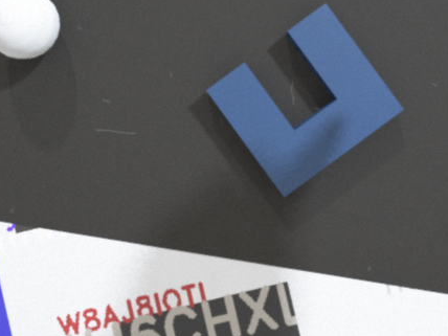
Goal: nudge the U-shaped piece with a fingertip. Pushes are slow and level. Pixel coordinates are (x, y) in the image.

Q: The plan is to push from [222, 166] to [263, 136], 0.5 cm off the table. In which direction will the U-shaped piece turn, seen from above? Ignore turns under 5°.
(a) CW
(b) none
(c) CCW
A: b
